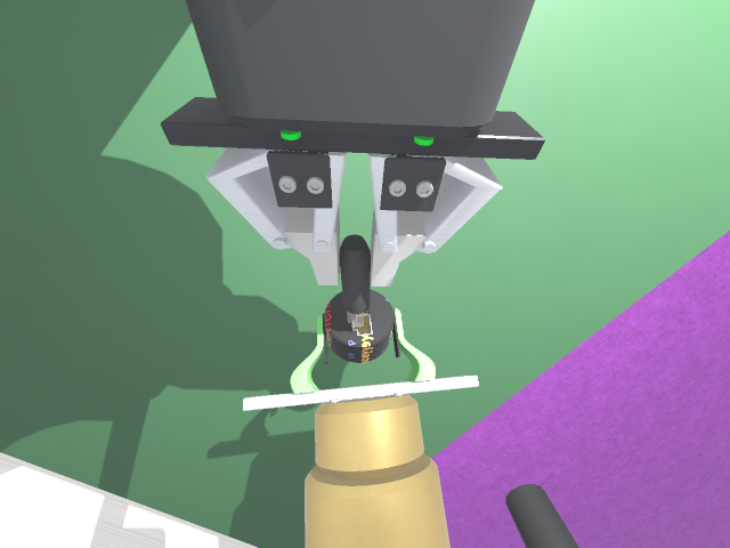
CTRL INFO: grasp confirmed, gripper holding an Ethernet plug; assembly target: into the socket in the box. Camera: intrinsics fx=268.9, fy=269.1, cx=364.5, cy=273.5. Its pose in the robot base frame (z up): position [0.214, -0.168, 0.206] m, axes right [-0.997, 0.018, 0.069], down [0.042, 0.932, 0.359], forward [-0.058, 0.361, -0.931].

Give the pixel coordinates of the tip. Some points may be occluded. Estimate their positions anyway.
(357, 318)

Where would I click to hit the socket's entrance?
(363, 324)

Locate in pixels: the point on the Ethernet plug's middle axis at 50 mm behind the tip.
(354, 249)

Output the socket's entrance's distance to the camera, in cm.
15.7 cm

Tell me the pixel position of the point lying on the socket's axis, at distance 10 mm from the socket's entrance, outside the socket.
(364, 314)

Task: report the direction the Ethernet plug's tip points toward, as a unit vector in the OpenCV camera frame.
[0.00, 0.72, 0.70]

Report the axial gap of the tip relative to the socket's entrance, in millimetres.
4.6 mm

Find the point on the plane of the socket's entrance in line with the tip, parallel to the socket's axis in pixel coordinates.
(357, 323)

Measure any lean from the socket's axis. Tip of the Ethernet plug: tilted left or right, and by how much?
Right by 3°

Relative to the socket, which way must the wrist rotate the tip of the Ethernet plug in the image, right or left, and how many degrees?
Left, 3 degrees

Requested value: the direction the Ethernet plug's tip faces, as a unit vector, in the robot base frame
[-0.01, 0.92, -0.39]

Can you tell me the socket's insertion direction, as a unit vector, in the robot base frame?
[0.03, 0.89, -0.45]

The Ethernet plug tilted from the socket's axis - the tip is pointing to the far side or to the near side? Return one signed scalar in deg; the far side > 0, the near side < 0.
-4

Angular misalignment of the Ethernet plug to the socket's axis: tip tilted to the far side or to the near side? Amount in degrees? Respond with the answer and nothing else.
near side, 4°

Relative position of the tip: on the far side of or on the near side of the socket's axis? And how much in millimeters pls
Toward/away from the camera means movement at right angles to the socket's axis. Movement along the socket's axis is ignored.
far side, 0.7 mm

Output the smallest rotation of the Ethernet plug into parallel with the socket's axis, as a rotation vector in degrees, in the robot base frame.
[-4, -1, -2]
